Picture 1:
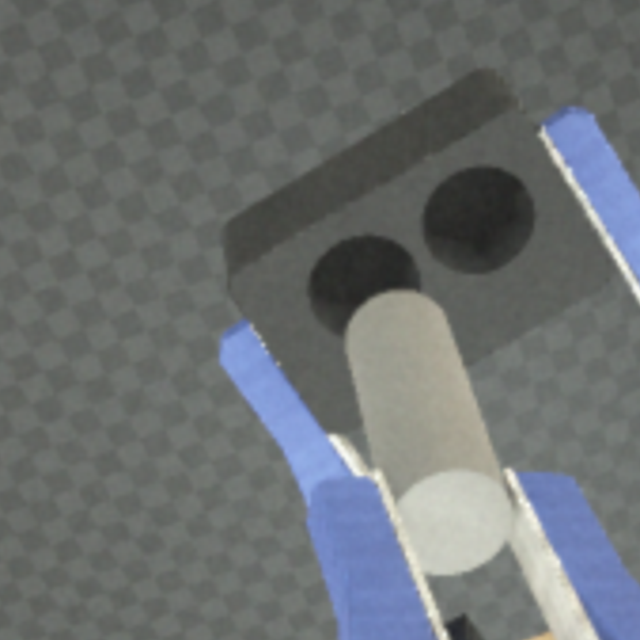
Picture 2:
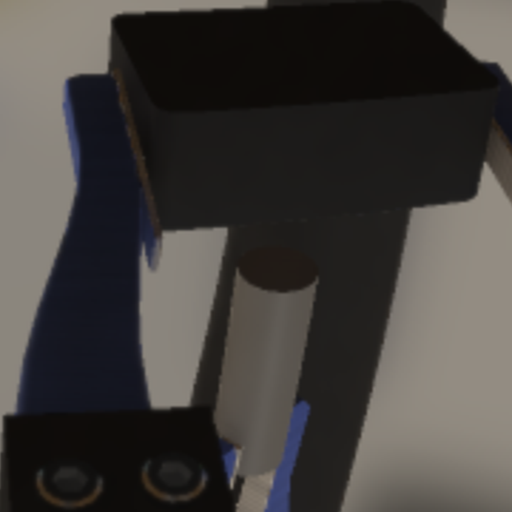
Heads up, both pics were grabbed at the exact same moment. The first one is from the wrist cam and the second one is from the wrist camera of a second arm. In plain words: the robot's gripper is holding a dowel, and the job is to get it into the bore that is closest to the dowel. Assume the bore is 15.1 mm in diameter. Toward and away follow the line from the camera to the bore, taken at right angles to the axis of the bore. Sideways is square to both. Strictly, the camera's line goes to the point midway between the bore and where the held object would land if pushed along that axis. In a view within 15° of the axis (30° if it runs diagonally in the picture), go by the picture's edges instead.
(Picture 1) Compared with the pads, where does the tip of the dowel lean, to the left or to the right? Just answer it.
Right
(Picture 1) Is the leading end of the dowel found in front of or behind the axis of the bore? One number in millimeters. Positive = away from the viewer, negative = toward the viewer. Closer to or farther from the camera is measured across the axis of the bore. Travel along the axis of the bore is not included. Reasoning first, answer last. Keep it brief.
Picture 1: tip at [397, 338], bore at [364, 288]
Picture 2: tip at [277, 268], bore at [328, 144]
Let g be the gap along the axis, d the offset away from picture 1's camera, and s the offset to the right in picture 1
s ≈ 2.1 mm
In picture 1 it looks 6.6 mm out along the axis: 0.47 g + 0.89 d - 0.01 s = 6.6
In picture 2 it looks 19.0 mm out along the axis: 0.89 g + 0.37 d + 0.29 s = 19.0
Solving: g = 22.5 mm, d = -4.5 mm
Answer: -4.5
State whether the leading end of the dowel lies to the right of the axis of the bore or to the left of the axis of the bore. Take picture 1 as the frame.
Right
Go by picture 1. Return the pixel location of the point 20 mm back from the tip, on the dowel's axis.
[424, 430]
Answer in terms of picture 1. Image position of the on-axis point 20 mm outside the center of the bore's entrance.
[387, 364]
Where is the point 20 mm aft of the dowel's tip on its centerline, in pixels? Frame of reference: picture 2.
[260, 373]
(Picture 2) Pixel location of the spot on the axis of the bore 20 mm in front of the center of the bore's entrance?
[308, 266]
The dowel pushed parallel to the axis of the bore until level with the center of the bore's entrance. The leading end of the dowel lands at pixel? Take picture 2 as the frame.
[298, 133]
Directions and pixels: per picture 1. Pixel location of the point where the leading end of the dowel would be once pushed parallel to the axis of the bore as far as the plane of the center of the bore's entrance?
[370, 253]
